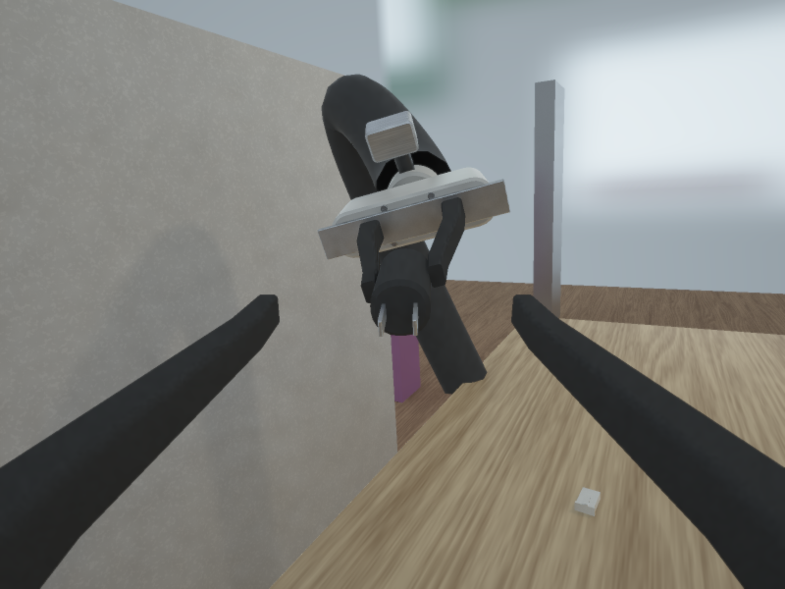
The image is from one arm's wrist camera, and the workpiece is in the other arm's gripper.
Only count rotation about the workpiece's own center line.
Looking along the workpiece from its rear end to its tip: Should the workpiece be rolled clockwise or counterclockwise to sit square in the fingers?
clockwise

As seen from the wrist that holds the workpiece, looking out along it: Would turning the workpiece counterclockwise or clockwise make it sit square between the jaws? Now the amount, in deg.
clockwise, 12°

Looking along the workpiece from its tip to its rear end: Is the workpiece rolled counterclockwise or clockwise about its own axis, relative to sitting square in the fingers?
clockwise
